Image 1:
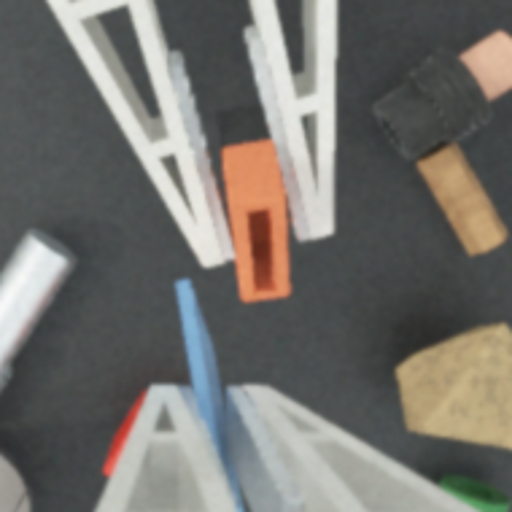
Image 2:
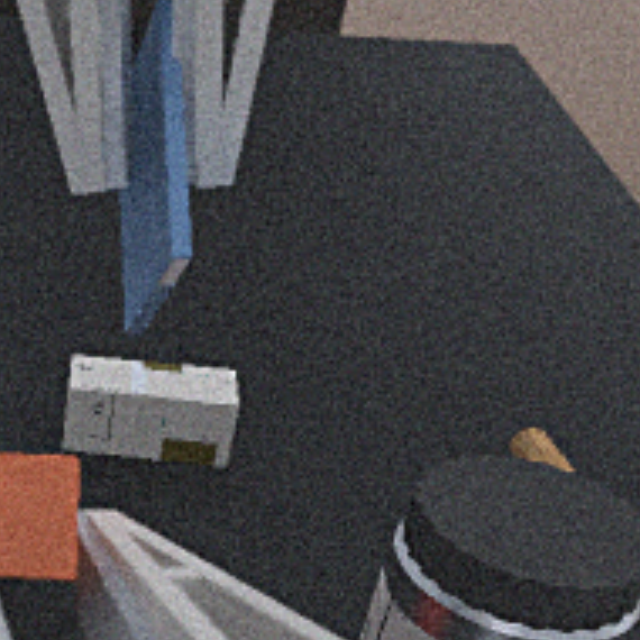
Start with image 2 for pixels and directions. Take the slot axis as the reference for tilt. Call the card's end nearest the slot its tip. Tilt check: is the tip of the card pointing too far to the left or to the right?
right
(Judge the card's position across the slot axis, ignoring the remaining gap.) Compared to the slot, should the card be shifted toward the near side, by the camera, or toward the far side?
Toward the far side, 10.7 mm.
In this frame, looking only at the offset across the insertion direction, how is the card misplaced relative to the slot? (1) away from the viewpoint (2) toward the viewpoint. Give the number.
2
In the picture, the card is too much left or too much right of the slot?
Too much right
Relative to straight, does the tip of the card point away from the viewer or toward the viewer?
toward
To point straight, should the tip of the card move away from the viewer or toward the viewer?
away
